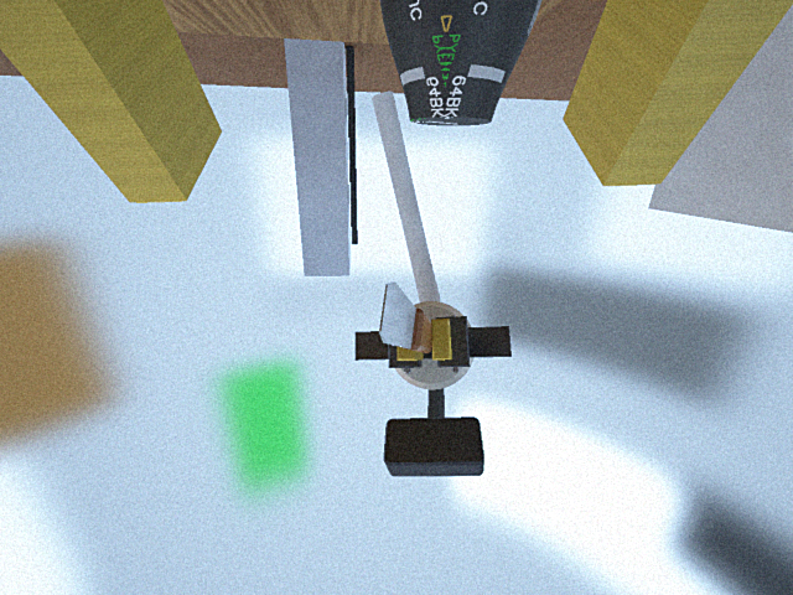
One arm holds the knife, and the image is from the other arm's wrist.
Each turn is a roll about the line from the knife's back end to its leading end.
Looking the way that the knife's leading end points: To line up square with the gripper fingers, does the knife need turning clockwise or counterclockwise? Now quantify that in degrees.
clockwise, 9°
